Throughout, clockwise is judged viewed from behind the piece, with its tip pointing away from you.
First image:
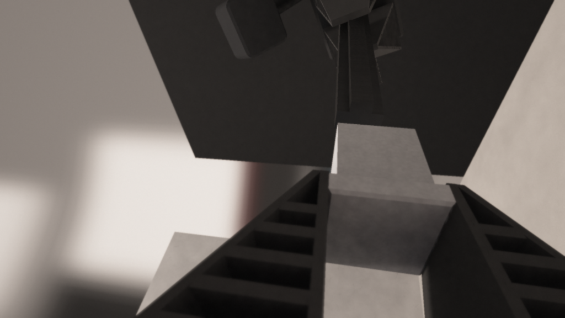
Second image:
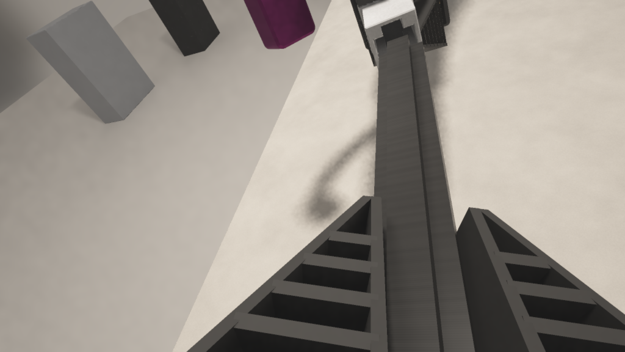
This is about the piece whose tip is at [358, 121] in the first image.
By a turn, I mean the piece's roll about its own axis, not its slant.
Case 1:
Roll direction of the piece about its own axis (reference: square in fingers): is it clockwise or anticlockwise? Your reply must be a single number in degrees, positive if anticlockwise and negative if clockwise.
24.4
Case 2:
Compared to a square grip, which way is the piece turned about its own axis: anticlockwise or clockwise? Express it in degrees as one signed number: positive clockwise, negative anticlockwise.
-24.4
